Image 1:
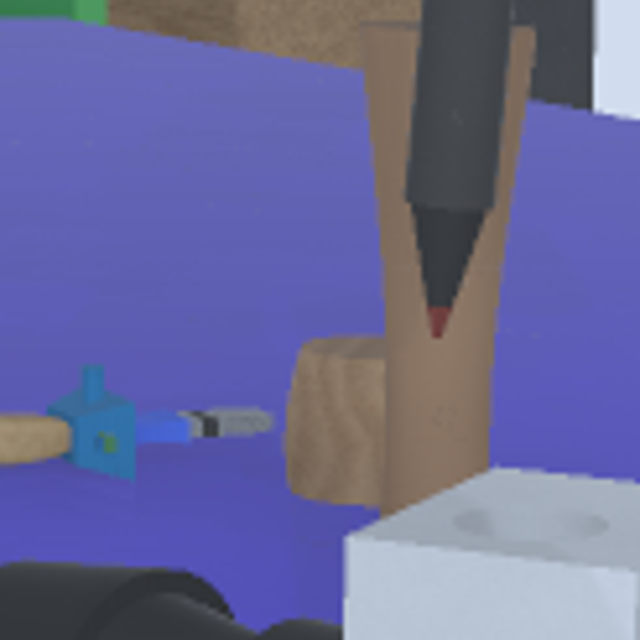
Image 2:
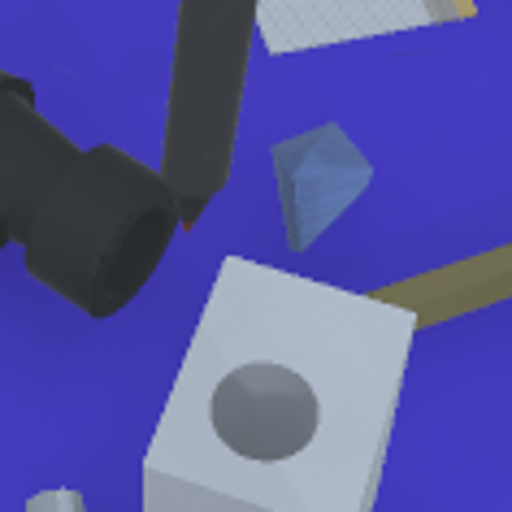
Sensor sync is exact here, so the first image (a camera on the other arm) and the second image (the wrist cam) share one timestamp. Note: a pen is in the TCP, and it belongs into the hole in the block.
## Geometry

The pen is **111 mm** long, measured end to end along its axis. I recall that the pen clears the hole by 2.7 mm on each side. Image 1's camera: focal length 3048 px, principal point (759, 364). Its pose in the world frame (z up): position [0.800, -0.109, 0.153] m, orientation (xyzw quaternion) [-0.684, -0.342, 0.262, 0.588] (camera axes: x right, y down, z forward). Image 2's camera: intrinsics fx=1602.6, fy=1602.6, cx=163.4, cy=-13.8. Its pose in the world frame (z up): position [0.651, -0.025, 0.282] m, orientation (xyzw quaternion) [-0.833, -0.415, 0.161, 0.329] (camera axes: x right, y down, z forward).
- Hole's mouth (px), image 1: (530, 523)
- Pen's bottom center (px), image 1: (436, 338)
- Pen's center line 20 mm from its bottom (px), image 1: (456, 132)
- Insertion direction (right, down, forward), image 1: [-0.04, 0.98, 0.17]
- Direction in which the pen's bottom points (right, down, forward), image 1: [-0.11, 0.98, 0.15]
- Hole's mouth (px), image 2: (264, 410)
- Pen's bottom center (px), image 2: (186, 230)
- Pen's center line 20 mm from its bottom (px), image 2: (199, 136)
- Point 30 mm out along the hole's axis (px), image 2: (277, 286)
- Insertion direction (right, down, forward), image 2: [0.00, 0.68, 0.73]
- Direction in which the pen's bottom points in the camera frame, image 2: [-0.07, 0.69, 0.72]
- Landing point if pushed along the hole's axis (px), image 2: (185, 285)
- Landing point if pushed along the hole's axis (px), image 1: (433, 475)

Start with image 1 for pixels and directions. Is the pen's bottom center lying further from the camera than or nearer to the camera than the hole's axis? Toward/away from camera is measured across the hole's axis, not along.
Further

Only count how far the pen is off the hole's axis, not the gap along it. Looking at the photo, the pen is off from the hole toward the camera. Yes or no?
No

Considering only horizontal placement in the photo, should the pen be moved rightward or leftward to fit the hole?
It should be moved rightward.

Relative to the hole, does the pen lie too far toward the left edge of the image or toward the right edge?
It lies too far toward the left edge.

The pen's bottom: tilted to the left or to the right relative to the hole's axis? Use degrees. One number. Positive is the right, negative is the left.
-4

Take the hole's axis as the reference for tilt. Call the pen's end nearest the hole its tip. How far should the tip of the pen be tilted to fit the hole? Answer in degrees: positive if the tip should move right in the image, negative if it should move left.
+4°

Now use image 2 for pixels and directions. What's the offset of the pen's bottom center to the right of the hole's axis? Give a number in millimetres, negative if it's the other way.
-12

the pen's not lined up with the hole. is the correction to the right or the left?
to the right
